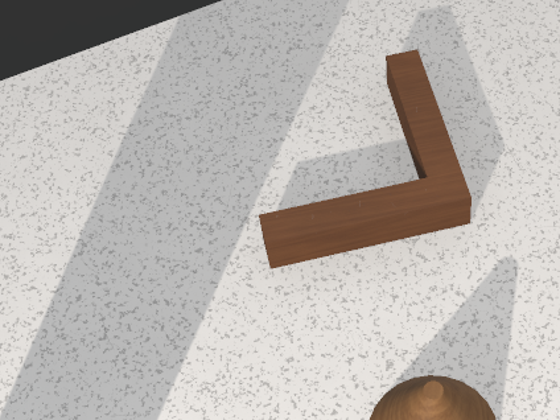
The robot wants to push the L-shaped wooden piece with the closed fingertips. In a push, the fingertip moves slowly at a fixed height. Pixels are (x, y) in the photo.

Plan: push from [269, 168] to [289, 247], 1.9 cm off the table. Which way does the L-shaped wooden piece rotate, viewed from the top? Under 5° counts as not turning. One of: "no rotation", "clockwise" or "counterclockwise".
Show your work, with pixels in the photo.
In the photo, it goes mostly down.
The center of mass is at [392, 175]. Projected to the push's height, it's at [392, 170].
The push's line passes left of the center of mass.
Pushing down, left of the center of mass, turns it counterclockwise.
Answer: counterclockwise
